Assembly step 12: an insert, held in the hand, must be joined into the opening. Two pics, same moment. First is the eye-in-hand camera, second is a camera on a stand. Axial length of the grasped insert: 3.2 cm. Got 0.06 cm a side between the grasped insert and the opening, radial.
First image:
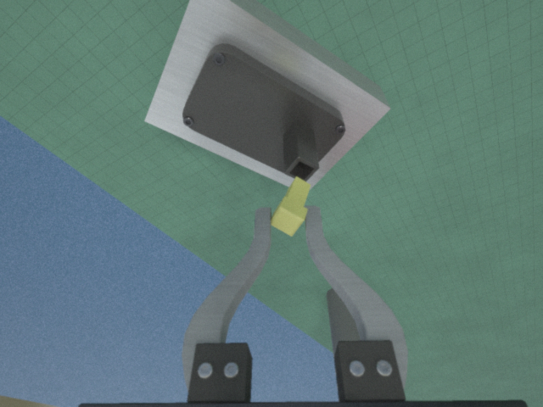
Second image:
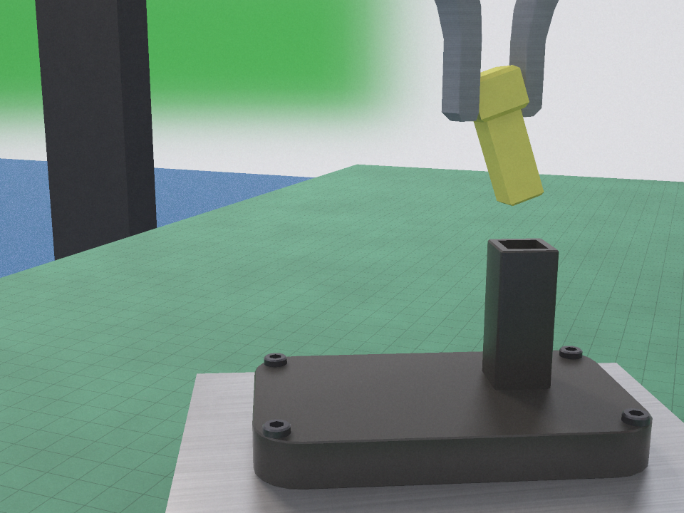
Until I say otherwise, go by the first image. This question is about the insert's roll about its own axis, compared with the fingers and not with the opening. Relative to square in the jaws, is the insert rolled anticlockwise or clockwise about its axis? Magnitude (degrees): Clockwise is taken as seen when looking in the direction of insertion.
29° clockwise

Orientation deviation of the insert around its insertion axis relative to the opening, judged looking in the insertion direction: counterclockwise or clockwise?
counterclockwise

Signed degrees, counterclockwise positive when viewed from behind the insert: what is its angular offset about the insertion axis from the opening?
+8

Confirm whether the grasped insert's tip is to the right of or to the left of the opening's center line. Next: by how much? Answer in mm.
1.7 mm left

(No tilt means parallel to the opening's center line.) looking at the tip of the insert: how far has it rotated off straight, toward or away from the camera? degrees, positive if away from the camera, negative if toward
+12°

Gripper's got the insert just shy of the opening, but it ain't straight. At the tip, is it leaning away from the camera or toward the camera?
Away
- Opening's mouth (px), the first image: [301, 170]
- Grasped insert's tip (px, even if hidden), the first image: [299, 185]
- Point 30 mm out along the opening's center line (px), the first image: [305, 211]
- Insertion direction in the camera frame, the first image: [0.00, -0.73, 0.68]
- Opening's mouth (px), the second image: [522, 244]
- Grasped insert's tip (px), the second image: [520, 198]
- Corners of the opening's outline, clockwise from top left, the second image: [497, 240], [536, 239], [548, 248], [507, 249]
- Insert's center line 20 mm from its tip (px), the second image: [498, 120]
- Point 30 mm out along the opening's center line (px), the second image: [528, 122]
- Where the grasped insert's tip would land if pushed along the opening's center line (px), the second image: [518, 245]
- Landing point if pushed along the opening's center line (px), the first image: [298, 171]

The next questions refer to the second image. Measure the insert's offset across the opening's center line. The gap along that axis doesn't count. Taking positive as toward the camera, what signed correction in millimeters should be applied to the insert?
-1.4 mm

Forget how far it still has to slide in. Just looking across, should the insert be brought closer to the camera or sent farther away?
farther away
